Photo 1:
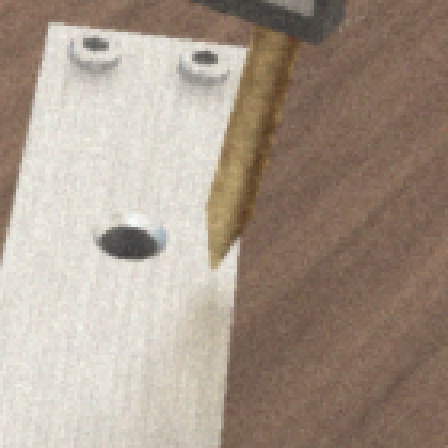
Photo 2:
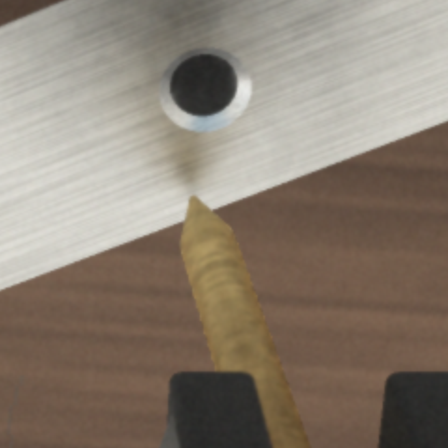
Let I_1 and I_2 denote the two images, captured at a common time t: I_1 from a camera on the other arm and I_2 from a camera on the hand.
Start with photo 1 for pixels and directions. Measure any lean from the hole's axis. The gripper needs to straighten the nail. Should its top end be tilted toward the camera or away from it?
toward

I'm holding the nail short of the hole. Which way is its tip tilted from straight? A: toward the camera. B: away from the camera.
A

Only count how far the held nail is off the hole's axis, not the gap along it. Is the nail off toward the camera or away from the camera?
toward the camera

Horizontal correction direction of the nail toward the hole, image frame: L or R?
L

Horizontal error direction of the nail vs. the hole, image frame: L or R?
R

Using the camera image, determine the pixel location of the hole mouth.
(129, 236)

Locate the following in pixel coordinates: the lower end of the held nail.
(213, 267)

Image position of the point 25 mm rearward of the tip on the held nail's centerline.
(270, 59)

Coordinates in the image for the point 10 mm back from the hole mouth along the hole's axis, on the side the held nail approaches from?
(139, 157)

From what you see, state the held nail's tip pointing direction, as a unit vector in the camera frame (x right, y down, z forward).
[-0.14, 0.78, 0.61]

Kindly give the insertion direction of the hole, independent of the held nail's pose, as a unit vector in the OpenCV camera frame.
[-0.05, 0.77, 0.63]

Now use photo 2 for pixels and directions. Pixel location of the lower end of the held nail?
(193, 198)

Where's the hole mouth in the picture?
(205, 90)

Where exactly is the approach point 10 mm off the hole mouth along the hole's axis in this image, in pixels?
(220, 141)

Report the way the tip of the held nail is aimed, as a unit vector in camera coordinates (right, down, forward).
[-0.07, -0.47, 0.88]

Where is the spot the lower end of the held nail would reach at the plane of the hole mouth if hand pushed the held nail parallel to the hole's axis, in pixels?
(191, 192)

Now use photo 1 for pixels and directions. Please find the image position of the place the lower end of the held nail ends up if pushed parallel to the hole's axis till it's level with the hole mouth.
(212, 275)
